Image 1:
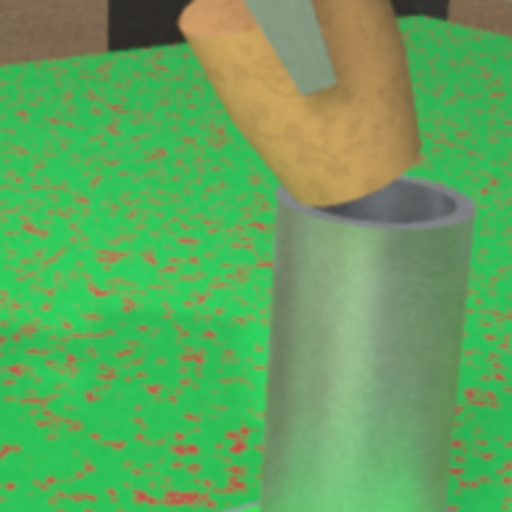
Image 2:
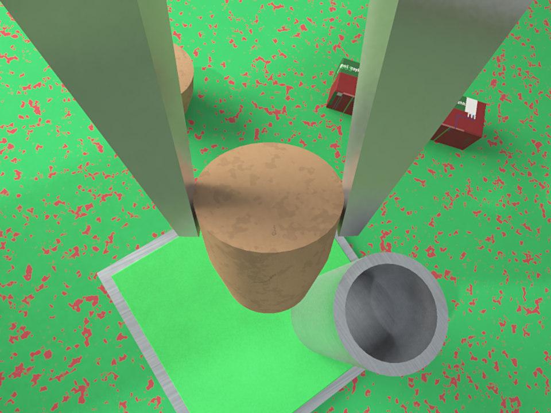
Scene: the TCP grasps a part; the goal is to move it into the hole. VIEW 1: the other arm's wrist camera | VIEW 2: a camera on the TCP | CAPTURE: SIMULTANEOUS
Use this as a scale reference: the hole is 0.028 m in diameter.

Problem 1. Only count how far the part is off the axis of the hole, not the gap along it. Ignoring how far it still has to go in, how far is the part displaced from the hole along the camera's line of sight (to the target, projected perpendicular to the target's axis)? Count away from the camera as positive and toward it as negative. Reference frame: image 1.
-38.6 mm
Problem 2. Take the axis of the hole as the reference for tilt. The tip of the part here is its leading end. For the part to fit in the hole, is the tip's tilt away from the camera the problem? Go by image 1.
Yes
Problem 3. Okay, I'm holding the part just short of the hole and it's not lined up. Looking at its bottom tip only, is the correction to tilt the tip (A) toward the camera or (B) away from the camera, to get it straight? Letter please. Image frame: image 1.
A
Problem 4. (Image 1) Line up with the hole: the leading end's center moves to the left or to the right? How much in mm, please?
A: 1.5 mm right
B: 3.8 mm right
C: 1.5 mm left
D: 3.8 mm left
B
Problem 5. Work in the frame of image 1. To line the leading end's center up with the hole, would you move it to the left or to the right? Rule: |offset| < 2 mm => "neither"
Right
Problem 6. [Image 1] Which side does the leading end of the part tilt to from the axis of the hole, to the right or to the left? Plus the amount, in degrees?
25° right
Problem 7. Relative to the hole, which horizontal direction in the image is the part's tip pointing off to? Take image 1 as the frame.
Right
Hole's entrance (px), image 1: (377, 198)
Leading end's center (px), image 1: (356, 167)
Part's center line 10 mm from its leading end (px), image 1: (330, 109)
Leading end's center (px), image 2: (268, 274)
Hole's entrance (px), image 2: (391, 311)
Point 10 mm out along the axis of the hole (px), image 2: (407, 311)
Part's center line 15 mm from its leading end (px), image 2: (268, 237)
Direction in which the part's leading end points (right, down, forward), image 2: [-0.01, 0.66, 0.75]
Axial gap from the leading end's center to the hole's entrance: 15.8 mm
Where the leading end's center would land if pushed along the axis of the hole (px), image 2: (261, 280)
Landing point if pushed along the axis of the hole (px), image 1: (348, 267)
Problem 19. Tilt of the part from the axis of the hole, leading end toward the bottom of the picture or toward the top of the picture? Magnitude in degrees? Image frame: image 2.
27° down
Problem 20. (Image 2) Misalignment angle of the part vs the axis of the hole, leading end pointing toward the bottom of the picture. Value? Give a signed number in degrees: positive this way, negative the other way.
27
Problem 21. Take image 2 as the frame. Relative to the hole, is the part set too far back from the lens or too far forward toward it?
Too far forward toward the lens, 35.5 mm.
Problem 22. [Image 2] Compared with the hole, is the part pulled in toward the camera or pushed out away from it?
Pulled in
